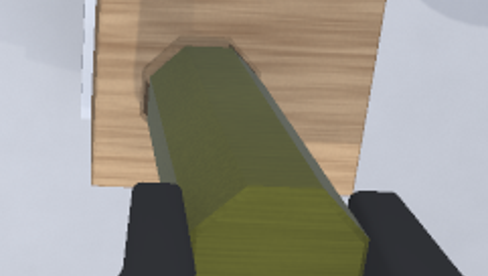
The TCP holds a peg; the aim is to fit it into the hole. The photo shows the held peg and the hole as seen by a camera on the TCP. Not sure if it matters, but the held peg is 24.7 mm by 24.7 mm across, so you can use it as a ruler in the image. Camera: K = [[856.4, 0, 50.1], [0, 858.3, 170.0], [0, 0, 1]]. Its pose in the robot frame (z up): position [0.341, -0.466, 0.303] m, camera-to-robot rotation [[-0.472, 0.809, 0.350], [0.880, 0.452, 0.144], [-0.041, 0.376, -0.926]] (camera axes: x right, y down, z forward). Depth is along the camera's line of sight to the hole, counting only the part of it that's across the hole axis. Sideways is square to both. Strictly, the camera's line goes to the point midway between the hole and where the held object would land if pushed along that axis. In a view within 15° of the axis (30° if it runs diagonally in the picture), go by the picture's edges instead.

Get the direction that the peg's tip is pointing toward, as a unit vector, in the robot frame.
[0.00, 0.00, -1.00]
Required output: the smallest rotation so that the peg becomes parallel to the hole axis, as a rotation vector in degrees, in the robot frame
[0, 0, 0]
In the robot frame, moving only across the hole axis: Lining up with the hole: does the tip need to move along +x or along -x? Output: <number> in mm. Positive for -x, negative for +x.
-0.2
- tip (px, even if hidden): (202, 99)
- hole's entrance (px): (199, 94)
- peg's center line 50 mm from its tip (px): (239, 185)
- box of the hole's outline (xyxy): [143, 39, 256, 146]
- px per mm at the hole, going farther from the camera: 4.1
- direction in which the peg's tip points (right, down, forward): [0.04, -0.37, 0.93]
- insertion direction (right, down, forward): [0.04, -0.38, 0.93]
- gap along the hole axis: 4.5 mm
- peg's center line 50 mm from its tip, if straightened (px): (238, 186)
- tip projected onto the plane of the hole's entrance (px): (200, 93)
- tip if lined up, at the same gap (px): (201, 99)
